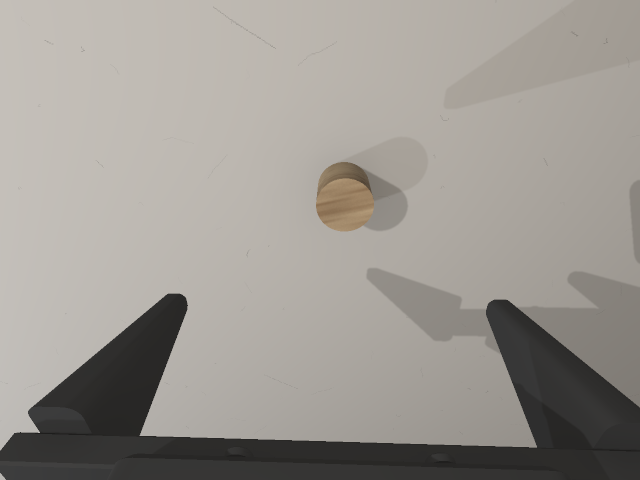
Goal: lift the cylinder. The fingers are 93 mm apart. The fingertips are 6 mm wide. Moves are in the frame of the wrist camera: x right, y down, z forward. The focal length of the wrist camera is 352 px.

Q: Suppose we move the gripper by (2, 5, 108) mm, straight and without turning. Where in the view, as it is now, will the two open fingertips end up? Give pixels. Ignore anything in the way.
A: (256, 279) and (406, 281)

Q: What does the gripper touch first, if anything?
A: The table

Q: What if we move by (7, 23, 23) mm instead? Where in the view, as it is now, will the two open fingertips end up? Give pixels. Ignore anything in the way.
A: (229, 351) and (476, 357)

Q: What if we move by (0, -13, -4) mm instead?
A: (182, 260) and (493, 265)

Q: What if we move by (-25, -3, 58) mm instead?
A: (180, 274) and (376, 278)

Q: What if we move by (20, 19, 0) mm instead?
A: (251, 362) and (552, 369)
